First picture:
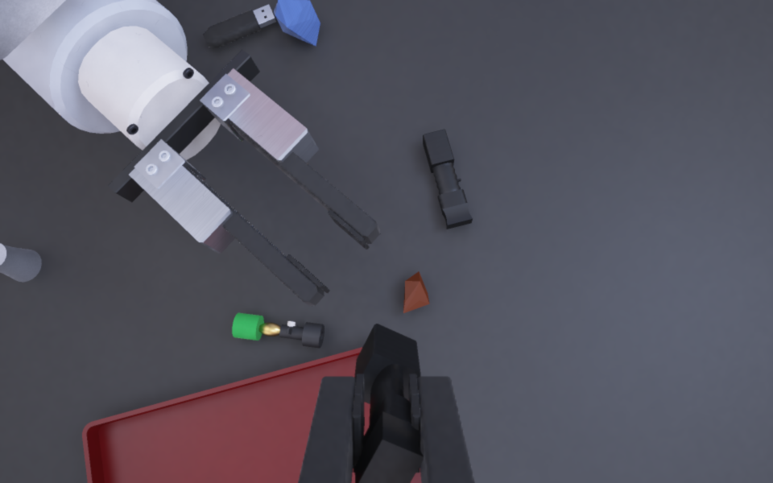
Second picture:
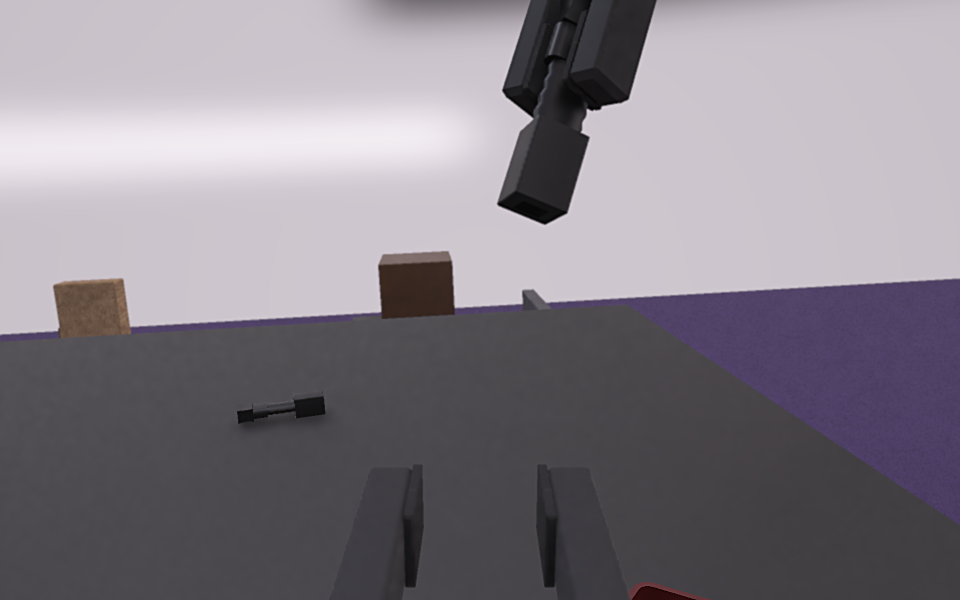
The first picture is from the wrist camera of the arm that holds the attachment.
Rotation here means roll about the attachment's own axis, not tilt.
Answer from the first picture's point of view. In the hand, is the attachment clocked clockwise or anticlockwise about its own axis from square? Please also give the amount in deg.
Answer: 26° clockwise

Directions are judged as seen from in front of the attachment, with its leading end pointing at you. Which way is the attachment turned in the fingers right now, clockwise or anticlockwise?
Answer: anticlockwise
